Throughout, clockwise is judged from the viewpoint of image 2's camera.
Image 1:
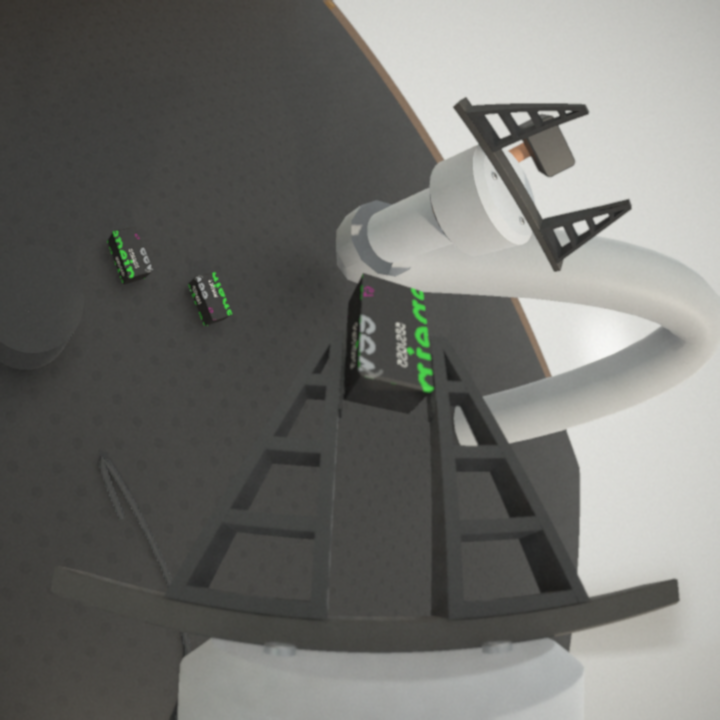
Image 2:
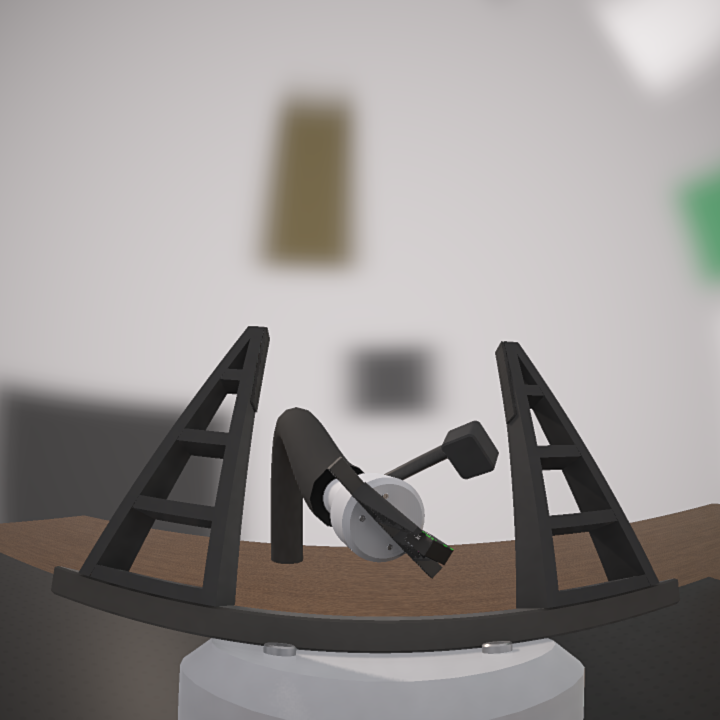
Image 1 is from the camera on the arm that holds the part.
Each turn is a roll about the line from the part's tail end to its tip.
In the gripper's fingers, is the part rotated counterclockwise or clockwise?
counterclockwise

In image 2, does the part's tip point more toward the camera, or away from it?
toward

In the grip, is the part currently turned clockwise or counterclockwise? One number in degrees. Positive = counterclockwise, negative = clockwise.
17.1
